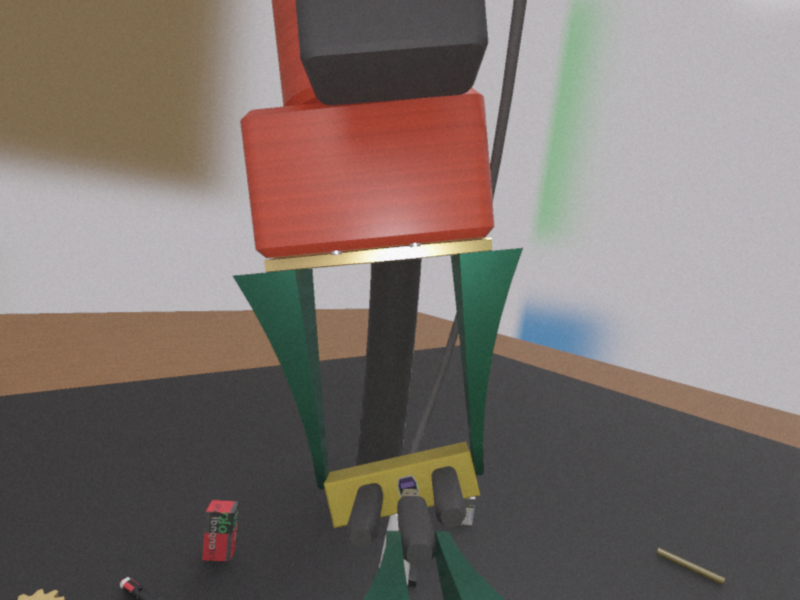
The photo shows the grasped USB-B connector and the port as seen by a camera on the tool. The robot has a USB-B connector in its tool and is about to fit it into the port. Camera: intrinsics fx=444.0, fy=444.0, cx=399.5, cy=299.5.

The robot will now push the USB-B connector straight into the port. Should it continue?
No. Tilt the USB-B connector's tail end 4° left and 4° to the far side, pivoting on its tip. Roll it 15° counterclockwise, as seen from its tail end. Move the USB-B connector 1 mm left. Then slide it straight in.

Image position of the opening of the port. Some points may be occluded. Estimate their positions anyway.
(407, 485)

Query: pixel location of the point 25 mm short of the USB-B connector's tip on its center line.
(413, 520)

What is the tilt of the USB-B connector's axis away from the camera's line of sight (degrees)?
19

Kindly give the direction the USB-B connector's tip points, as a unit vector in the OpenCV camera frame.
[-0.04, 0.09, 1.00]

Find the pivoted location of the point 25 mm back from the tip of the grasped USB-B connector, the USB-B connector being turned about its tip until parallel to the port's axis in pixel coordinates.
(409, 525)

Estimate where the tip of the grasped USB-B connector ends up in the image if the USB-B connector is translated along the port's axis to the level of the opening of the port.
(410, 484)
